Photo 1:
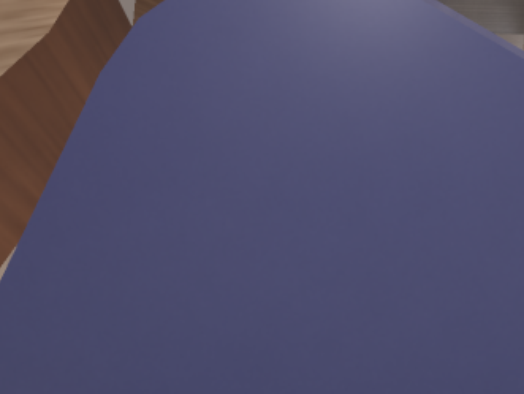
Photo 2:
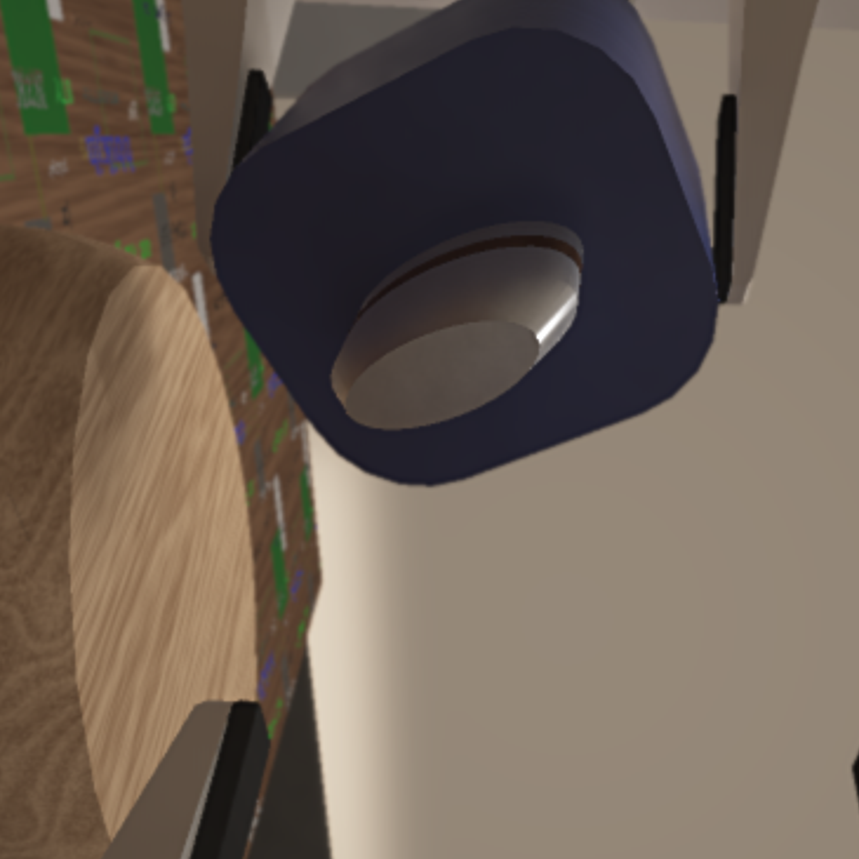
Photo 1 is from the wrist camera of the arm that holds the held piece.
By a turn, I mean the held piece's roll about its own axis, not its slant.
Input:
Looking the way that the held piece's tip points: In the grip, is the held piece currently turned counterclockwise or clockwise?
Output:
clockwise
